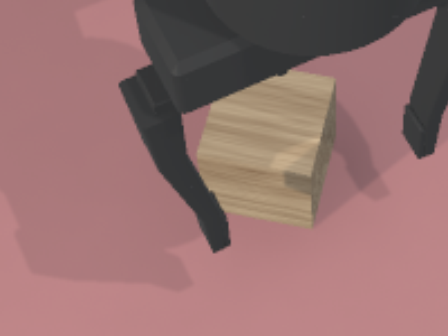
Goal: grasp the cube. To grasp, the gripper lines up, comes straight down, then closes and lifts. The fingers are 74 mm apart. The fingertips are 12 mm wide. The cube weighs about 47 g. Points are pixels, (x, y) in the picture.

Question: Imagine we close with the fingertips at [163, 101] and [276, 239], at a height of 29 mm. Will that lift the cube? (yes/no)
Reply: no
